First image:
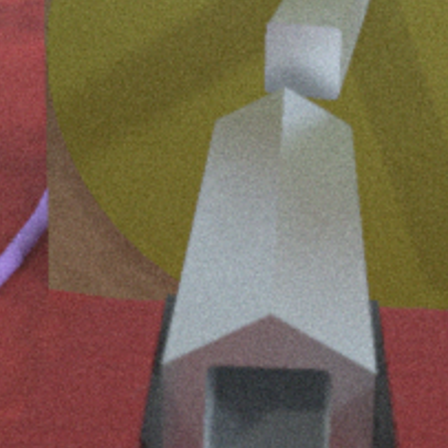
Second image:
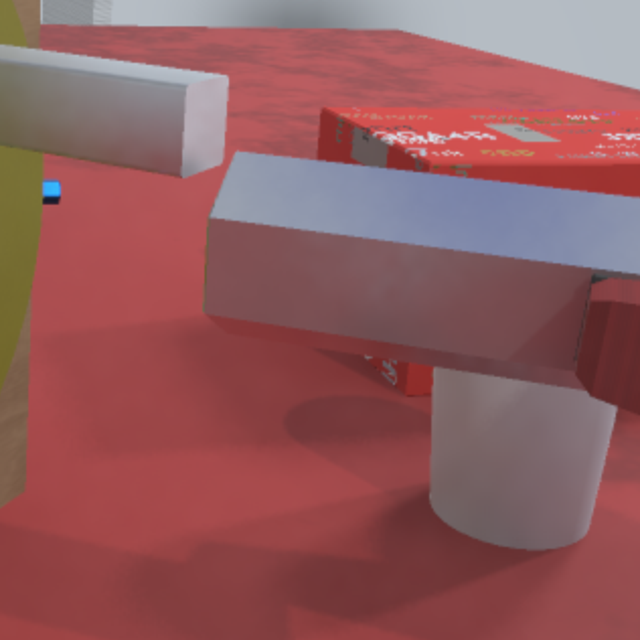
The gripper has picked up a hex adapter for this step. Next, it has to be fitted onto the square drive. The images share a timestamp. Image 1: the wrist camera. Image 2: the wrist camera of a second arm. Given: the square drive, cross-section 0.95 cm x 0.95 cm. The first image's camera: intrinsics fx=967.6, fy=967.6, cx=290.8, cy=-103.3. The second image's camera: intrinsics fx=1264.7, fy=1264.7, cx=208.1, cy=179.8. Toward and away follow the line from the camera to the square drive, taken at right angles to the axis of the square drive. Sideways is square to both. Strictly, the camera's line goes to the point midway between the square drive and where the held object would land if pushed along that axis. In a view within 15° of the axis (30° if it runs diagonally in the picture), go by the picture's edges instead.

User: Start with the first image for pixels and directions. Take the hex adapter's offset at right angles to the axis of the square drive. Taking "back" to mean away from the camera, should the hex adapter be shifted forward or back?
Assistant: forward
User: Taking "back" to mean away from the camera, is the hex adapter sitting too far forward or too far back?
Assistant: too far back
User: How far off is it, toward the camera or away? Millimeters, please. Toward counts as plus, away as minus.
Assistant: -11 mm
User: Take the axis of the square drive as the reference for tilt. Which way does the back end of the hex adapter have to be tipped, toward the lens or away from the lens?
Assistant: Away from the lens
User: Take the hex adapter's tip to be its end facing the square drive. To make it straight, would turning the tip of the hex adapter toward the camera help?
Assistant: Yes
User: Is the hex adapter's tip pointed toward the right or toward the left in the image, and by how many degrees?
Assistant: Toward the left, 8°
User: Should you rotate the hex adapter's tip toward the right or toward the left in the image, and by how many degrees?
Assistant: Toward the right, 8°
